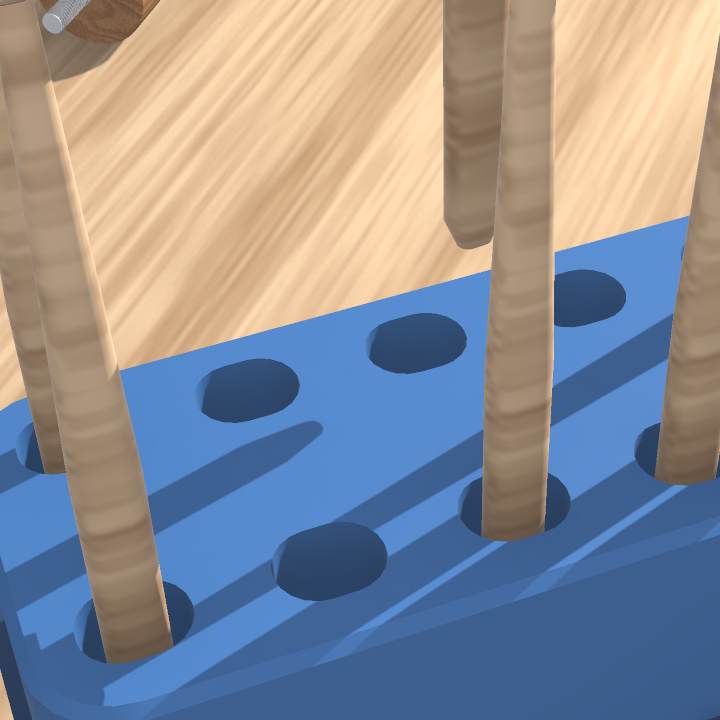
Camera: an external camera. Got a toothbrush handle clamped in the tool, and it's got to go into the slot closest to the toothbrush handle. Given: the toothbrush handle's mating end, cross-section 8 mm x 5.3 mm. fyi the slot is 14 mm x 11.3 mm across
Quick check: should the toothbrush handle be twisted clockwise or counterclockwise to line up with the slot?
clockwise
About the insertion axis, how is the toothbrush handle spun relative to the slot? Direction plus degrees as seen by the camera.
CCW 4°
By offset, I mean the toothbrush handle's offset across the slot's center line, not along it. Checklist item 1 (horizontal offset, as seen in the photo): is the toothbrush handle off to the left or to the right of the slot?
Right
